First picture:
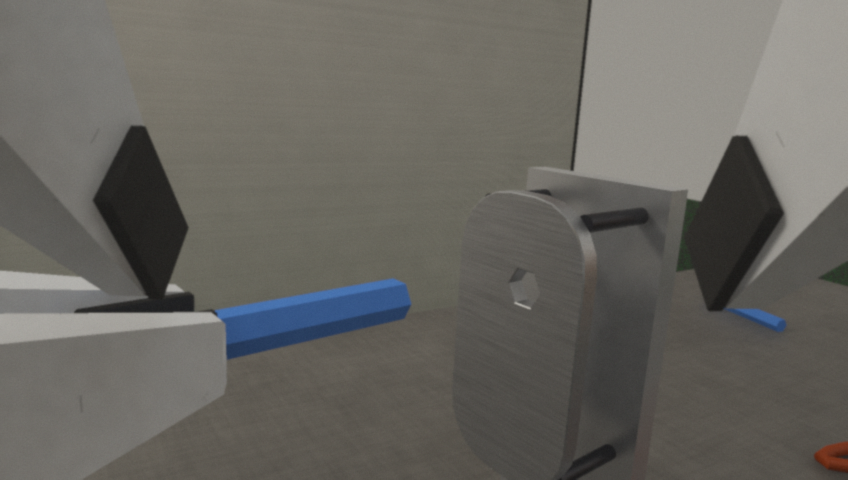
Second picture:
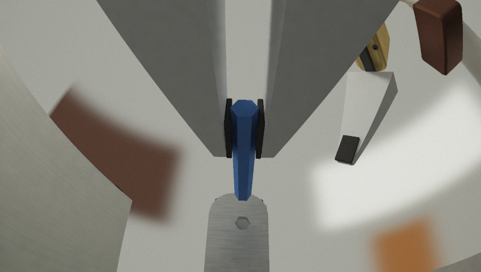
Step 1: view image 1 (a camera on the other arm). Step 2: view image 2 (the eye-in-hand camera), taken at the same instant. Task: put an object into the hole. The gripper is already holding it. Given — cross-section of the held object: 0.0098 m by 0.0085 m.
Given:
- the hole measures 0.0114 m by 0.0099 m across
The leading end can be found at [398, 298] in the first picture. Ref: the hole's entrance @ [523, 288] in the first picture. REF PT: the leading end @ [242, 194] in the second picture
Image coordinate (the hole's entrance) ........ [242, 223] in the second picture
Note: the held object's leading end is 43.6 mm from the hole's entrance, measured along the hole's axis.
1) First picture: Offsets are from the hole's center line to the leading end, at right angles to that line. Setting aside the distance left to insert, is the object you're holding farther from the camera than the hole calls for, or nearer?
Nearer
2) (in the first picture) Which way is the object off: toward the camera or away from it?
Toward the camera, 1.4 mm.
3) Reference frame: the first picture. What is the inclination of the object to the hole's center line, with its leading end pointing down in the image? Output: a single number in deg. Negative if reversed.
0
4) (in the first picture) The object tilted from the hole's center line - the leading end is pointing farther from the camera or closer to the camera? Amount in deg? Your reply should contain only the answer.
0°
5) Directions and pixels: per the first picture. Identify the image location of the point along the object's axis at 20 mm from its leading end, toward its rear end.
[324, 313]
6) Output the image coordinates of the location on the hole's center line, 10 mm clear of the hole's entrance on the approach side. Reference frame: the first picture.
[498, 294]
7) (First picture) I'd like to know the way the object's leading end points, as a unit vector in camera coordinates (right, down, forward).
[0.77, -0.11, 0.62]
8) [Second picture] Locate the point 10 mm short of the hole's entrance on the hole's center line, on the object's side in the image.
[242, 219]
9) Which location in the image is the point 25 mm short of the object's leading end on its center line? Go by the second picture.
[243, 172]
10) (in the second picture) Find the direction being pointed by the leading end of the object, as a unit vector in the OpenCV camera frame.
[0.00, 0.65, 0.76]
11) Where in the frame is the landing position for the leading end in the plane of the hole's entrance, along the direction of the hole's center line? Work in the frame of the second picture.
[242, 217]
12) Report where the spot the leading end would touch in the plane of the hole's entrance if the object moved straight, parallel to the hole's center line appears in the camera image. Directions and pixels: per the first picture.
[523, 272]
